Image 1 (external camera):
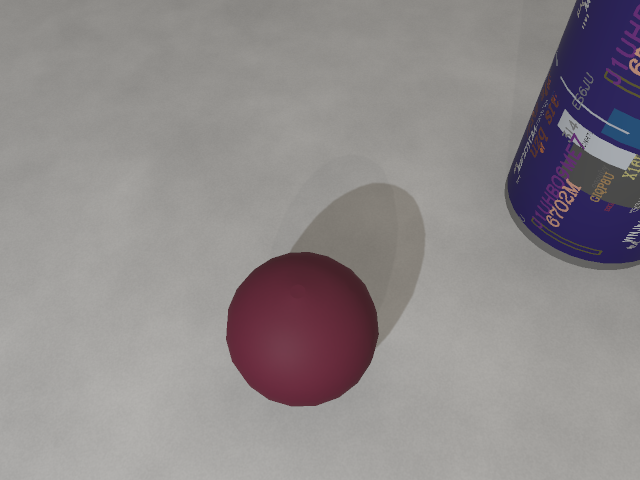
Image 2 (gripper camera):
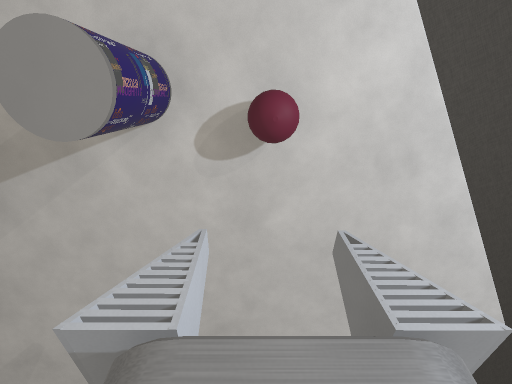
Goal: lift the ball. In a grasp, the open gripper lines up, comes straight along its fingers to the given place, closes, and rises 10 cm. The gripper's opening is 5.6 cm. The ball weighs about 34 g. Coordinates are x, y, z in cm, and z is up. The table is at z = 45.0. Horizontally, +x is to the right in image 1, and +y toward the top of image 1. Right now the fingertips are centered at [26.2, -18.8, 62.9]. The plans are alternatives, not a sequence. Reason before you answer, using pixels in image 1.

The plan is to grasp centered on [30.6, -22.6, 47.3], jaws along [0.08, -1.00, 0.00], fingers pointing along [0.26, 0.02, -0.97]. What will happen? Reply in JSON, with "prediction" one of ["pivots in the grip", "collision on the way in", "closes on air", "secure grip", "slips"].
Open fingertips: [368, 247] and [393, 408]
Their height above the table: 2.3 cm
Way in: clear.
The fingers overlap it by 2.4 cm from their tips.
They meet a corner or a slope.
That's too steep for friction to hold.
Answer: {"prediction": "slips"}

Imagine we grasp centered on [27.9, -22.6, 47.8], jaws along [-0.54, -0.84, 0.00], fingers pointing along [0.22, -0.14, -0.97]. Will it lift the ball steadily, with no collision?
Open fingertips: [238, 388] and [340, 248]
Their height above the table: 2.8 cm
Way in: clear.
The fingers overlap it by 1.8 cm from their tips.
Width at the pads: 4.5 cm
Once gripped, the pads press on it about 10° from head-on.
Weight: about 34 g
Center of mass: [302, 327]
The pads can hold that.
Answer: Yes
